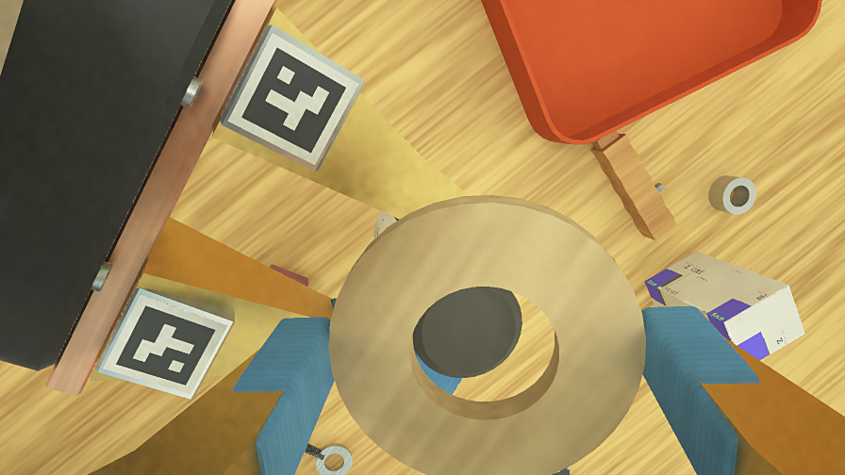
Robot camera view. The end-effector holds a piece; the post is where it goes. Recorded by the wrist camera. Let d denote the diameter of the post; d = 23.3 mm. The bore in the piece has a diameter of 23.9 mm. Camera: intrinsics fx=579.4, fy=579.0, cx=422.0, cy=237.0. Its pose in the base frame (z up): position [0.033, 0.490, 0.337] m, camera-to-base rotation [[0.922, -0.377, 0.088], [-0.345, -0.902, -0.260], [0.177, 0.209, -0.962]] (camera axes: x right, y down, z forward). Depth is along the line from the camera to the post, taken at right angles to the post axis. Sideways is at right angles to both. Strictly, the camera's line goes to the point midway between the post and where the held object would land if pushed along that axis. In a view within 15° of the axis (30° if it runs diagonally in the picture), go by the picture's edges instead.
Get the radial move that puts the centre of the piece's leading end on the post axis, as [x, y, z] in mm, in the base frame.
[-0.8, -7.0, -0.4]
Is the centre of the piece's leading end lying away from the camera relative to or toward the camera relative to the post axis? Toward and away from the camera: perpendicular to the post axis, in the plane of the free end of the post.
Toward
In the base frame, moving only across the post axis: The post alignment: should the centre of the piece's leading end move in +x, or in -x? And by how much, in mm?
-x, 0.8 mm
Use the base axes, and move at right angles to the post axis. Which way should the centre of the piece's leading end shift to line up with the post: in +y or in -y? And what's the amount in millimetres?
-y, 7.0 mm
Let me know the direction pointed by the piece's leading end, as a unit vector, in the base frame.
[0.27, -0.01, -0.96]
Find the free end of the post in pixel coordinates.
[469, 331]
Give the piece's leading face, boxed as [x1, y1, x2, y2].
[337, 195, 636, 464]
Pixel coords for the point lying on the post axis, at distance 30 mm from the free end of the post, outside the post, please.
[511, 416]
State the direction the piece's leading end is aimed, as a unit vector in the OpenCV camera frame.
[0.08, -0.30, 0.95]
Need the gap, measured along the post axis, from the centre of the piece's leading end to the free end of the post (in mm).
17.7 mm
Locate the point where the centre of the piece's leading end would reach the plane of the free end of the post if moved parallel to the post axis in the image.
[461, 300]
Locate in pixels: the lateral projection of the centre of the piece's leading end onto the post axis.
[491, 375]
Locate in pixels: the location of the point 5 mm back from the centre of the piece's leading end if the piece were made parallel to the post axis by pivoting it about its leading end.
[490, 353]
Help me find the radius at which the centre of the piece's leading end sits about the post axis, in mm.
7.1 mm
